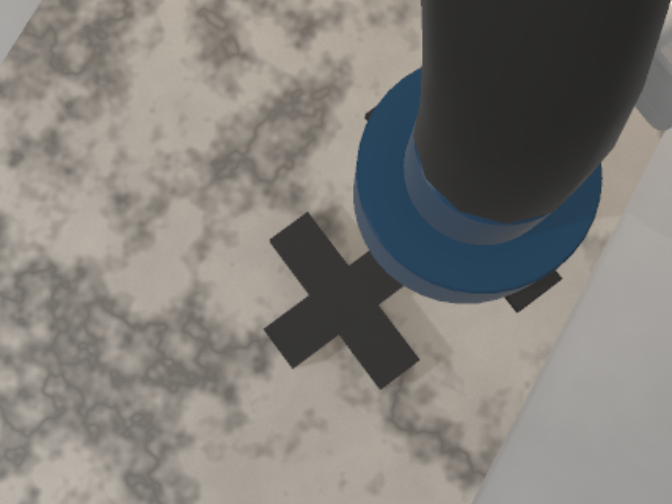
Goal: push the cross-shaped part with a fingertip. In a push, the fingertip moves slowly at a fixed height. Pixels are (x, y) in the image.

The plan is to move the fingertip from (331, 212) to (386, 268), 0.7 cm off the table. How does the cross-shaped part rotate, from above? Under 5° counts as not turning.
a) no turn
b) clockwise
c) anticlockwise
b
